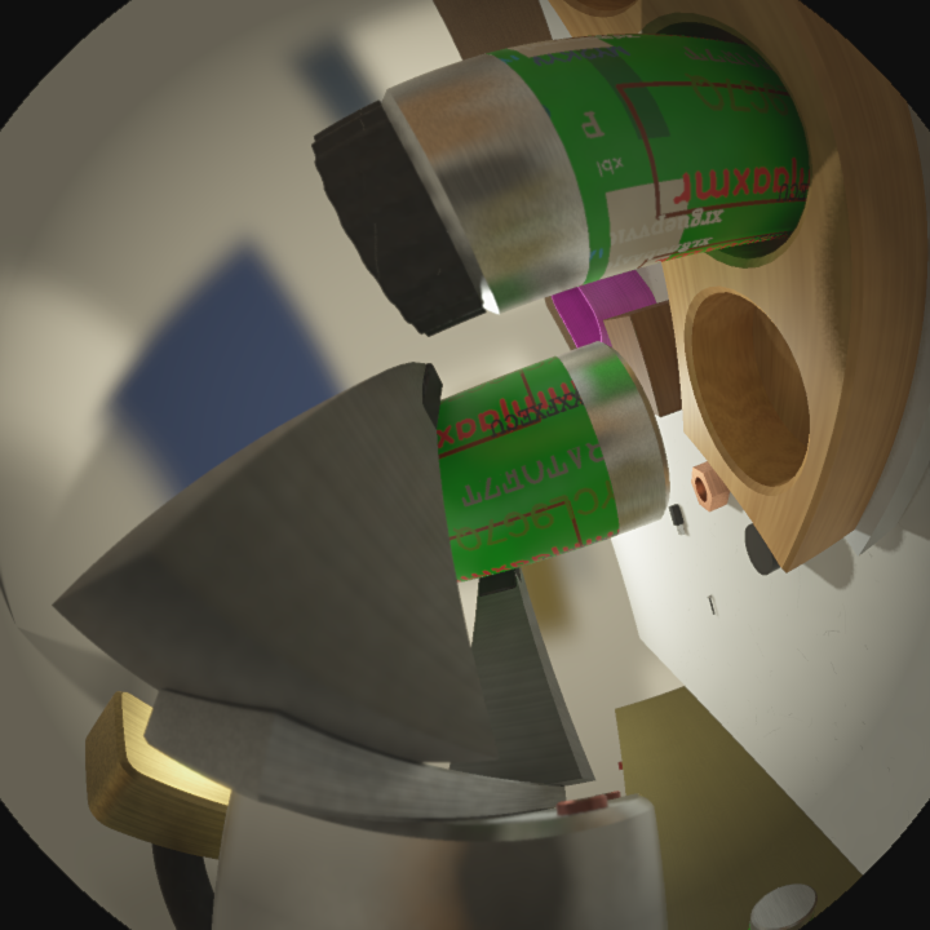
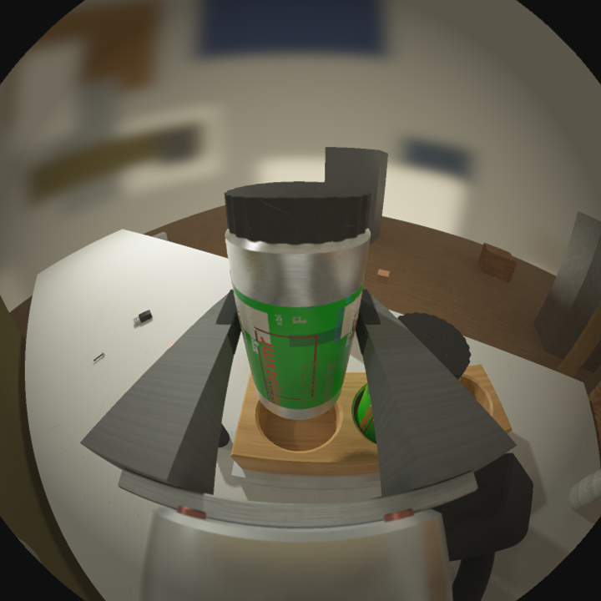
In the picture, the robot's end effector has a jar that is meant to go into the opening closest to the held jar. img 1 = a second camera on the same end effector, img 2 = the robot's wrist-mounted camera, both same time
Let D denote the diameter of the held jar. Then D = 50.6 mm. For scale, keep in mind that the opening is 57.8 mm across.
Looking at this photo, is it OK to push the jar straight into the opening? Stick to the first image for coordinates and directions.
Yes. It's lined up and straight, so guide it straight in.
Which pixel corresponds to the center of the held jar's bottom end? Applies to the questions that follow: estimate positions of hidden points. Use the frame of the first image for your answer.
(632, 429)
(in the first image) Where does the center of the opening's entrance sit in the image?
(737, 393)
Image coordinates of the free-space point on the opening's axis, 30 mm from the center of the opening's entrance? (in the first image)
(651, 426)
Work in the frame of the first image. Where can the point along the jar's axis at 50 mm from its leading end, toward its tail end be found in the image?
(463, 488)
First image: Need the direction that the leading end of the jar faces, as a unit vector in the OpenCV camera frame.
[0.92, -0.33, -0.23]
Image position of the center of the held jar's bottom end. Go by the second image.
(298, 383)
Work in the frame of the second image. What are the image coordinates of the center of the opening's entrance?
(299, 412)
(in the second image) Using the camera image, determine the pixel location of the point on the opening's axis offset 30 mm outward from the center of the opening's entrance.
(298, 389)
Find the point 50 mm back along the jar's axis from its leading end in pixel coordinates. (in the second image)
(298, 316)
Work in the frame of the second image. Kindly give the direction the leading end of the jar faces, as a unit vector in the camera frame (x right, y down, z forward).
[0.00, 0.82, 0.57]
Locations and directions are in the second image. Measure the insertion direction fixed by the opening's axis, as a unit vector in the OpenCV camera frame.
[0.00, 0.82, 0.57]
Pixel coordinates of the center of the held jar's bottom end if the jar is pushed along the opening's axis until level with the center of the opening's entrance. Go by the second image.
(299, 410)
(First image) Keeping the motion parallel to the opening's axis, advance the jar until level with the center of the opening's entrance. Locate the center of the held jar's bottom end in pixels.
(734, 391)
